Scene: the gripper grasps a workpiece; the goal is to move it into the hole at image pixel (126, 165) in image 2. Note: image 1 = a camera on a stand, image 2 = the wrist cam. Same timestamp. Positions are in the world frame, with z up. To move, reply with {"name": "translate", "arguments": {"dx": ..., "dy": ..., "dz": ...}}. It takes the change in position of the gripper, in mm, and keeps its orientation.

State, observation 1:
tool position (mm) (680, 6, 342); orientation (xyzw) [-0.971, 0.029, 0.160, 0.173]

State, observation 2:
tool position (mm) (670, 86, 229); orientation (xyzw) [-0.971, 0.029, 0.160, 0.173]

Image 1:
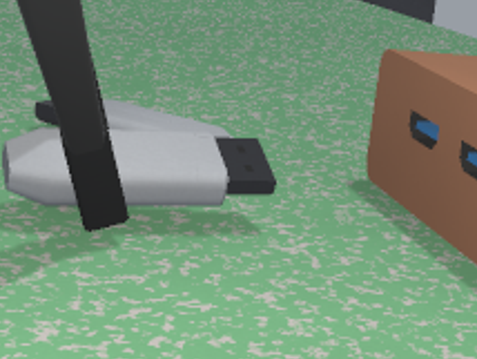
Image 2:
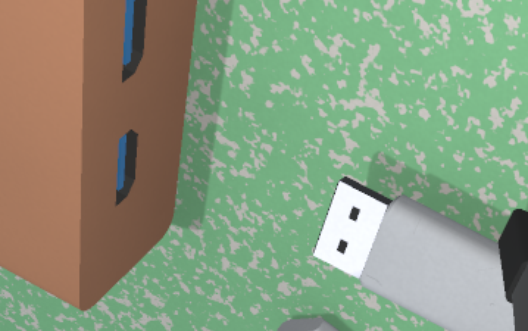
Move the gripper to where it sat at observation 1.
{"name": "translate", "arguments": {"dx": 10, "dy": -80, "dz": 113}}
